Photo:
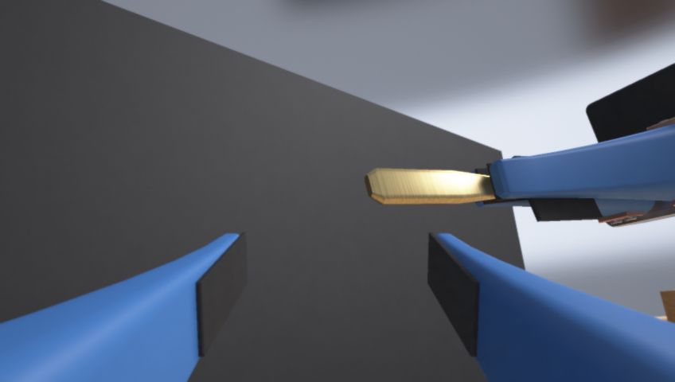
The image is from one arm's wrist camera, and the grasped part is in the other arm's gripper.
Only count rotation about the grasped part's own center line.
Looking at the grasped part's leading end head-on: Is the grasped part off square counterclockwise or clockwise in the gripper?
counterclockwise

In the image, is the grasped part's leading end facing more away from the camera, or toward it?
toward

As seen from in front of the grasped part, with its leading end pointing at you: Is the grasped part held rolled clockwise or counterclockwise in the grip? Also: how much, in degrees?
counterclockwise, 12 degrees
